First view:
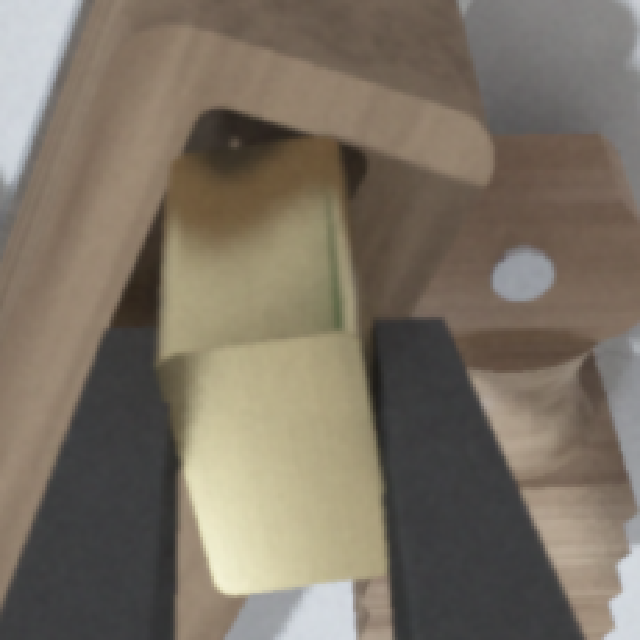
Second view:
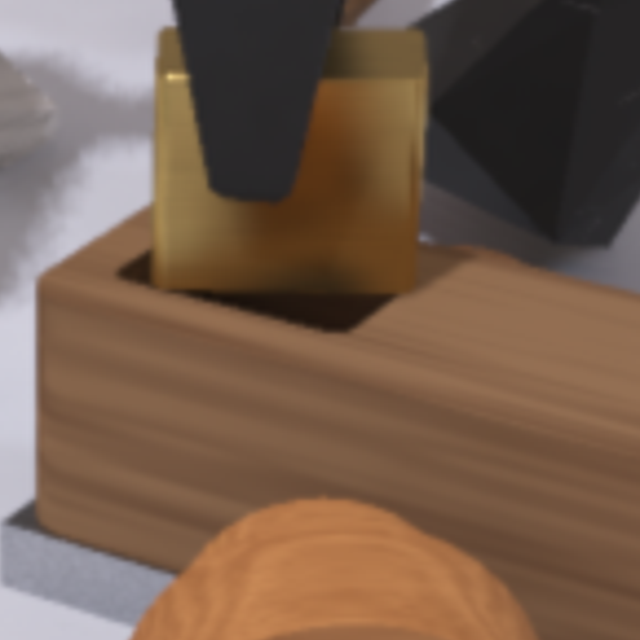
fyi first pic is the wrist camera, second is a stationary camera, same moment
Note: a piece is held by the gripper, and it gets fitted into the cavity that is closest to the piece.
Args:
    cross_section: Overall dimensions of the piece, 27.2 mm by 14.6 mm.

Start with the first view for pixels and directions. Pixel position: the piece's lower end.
x=276, y=268
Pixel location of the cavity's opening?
x=233, y=250
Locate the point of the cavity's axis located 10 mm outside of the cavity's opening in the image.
x=233, y=328
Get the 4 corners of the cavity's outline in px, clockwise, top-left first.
x=203, y=100, x=376, y=153, x=259, y=380, x=101, y=340
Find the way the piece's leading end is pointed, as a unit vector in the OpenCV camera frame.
[-0.07, -0.59, 0.80]
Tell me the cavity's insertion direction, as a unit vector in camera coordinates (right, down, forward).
[-0.07, -0.59, 0.80]
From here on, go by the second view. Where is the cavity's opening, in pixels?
x=260, y=280
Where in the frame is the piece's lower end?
x=283, y=263
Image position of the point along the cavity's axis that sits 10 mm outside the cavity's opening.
x=263, y=192
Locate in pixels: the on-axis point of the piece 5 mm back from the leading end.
x=284, y=220
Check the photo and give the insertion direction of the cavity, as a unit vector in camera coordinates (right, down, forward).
[0.03, 0.87, 0.49]
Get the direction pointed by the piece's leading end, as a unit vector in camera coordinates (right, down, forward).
[0.03, 0.87, 0.49]
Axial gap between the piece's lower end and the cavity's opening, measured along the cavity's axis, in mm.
0 mm
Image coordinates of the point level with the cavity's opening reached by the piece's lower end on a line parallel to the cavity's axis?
x=282, y=266
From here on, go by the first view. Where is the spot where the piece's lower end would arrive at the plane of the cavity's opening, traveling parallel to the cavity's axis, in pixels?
x=276, y=265
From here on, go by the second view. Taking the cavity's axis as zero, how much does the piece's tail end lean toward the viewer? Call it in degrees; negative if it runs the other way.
0.0
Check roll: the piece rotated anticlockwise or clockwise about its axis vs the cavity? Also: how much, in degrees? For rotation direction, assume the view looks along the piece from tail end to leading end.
anticlockwise, 29.5 deg
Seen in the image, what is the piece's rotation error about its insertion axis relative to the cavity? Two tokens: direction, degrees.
anticlockwise 29.5
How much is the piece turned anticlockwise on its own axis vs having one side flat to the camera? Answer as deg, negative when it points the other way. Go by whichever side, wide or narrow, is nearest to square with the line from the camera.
0.7
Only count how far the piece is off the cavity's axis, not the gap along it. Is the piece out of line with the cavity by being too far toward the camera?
No
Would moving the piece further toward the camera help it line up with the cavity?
Yes
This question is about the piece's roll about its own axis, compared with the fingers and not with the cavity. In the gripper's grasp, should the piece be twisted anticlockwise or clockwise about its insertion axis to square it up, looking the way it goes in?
Clockwise
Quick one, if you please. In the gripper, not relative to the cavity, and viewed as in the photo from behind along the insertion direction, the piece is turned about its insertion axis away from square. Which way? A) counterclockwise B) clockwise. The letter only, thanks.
A
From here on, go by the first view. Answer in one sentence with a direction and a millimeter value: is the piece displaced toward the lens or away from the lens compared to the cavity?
It is displaced 2 mm away from the lens.
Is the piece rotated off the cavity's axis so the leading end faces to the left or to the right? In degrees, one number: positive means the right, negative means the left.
0.0
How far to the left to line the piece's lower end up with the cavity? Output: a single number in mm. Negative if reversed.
4
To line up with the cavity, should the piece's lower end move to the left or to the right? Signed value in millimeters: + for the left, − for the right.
4
